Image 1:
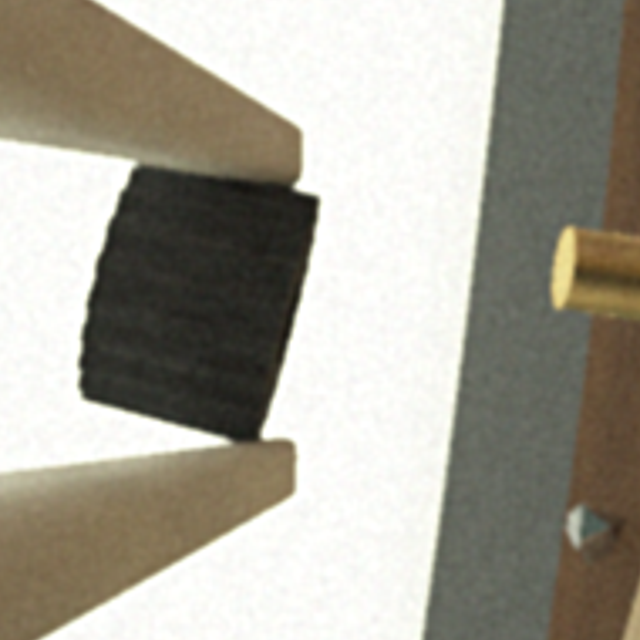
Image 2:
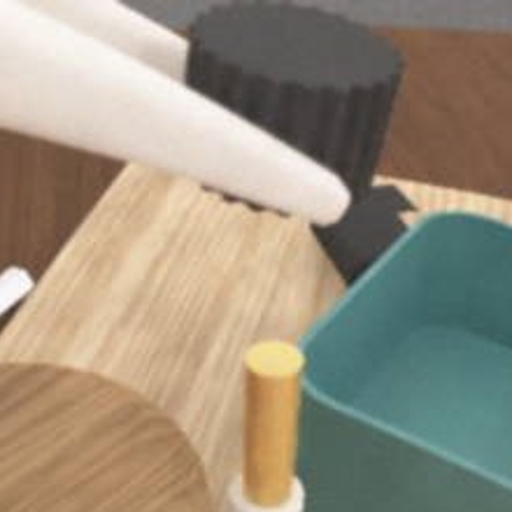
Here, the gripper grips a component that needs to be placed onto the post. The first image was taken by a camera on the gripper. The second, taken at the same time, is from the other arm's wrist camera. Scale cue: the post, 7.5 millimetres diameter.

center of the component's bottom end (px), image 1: [289, 322]
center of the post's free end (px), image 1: [563, 267]
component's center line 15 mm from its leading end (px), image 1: [131, 281]
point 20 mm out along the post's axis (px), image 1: [349, 236]
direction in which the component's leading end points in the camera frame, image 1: [0.96, 0.25, -0.09]
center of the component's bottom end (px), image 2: [275, 160]
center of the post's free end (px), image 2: [274, 358]
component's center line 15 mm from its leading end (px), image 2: [296, 51]
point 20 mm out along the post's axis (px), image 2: [280, 225]
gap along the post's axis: 24 mm
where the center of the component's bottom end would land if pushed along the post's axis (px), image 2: [270, 320]
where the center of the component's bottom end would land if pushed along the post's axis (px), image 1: [550, 357]
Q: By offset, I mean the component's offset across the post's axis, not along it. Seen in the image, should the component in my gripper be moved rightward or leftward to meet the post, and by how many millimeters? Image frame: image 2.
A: Rightward, 1 mm
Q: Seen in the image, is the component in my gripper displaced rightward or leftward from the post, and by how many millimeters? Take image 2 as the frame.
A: Leftward, 1 mm
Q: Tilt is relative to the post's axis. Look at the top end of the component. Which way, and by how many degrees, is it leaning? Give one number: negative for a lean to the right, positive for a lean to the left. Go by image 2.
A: -7°
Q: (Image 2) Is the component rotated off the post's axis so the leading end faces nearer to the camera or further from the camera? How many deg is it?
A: further, 6°
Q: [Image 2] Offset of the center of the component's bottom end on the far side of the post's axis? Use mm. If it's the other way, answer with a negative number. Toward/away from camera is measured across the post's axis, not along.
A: 8
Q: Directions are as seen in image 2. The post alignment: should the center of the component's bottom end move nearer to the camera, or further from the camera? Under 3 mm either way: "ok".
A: nearer
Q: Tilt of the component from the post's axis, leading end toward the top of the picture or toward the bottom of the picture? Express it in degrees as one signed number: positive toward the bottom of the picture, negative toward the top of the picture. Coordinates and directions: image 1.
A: 7
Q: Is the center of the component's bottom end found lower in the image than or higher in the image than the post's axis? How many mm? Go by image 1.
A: lower, 8 mm
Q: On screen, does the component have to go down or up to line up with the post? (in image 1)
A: Up
